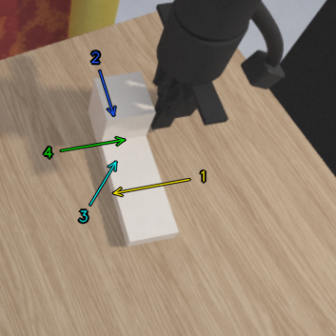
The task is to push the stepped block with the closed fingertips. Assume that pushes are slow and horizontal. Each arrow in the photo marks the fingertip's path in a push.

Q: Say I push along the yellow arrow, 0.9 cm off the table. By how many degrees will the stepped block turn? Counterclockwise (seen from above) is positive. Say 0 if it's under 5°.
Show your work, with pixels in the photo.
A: The push goes from [189, 179] to [114, 193].
In the photo, it goes mostly left.
The center of mass is at [125, 139]. Projected to the push's height, it's at [123, 146].
The push's line passes below the center of mass.
Pushing left, below the center of mass, turns it clockwise.
Answer: -38
